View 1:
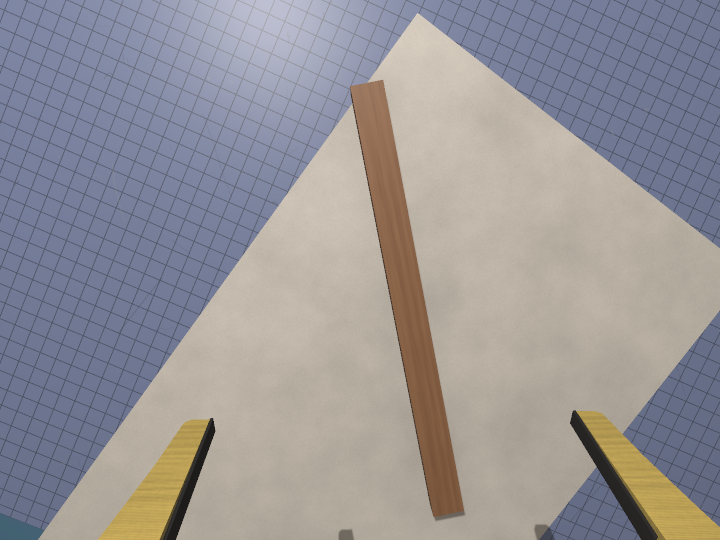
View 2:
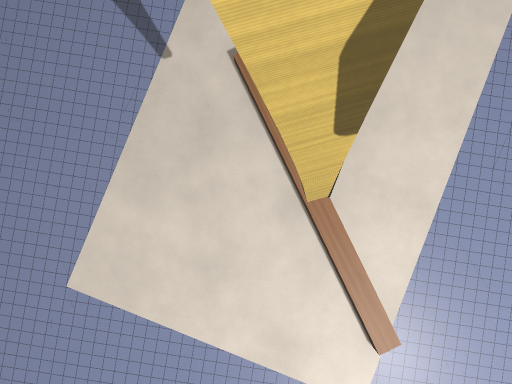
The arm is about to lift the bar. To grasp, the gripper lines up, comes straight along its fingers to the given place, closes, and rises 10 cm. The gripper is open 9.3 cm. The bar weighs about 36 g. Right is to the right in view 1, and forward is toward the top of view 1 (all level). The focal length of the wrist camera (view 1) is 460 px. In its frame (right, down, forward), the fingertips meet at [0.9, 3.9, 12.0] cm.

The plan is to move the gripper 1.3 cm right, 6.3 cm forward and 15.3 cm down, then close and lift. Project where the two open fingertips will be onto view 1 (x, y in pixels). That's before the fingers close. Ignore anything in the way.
[313, 212] and [472, 209]

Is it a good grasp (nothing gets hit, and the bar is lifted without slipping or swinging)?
Yes.
